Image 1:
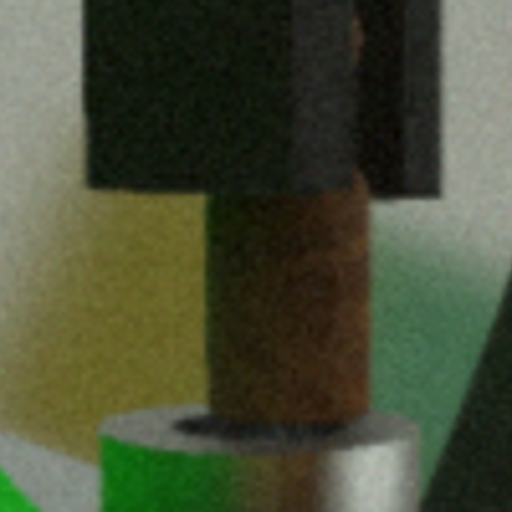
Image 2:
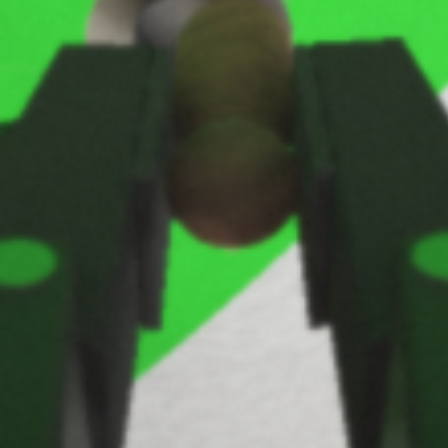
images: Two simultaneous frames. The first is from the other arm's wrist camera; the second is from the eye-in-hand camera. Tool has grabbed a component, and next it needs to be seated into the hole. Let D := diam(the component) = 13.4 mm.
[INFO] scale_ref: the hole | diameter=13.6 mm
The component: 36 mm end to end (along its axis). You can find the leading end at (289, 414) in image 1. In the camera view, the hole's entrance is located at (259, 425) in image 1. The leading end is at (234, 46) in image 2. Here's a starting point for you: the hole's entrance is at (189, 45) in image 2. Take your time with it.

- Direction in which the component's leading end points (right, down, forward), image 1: [0.00, 0.99, -0.15]
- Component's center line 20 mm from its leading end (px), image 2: (233, 129)
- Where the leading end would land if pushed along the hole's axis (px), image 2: (234, 46)
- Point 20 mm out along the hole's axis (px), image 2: (181, 127)
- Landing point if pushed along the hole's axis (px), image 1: (289, 416)
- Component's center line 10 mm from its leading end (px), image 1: (288, 292)
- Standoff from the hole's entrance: 0.2 mm
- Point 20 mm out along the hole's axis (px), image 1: (259, 167)
